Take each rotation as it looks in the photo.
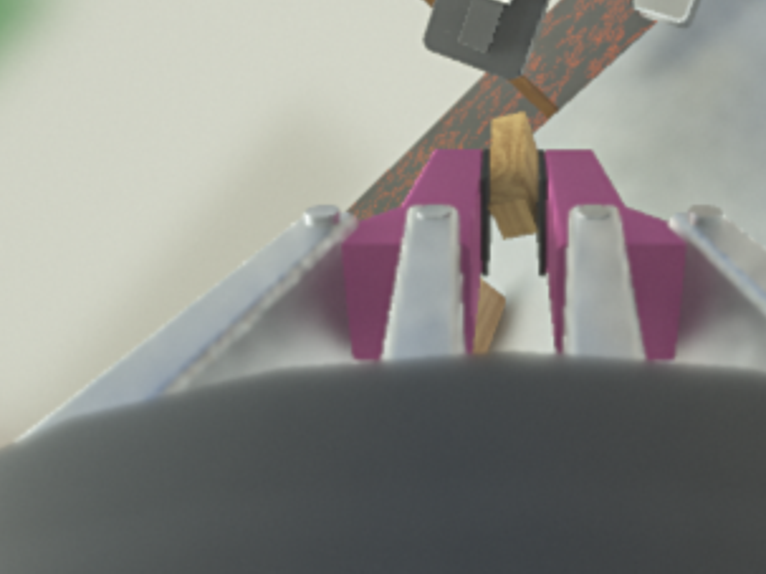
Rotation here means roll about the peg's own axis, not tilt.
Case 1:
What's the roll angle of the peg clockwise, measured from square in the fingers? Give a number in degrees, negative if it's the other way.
-16.2
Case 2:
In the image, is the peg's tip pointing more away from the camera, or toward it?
away
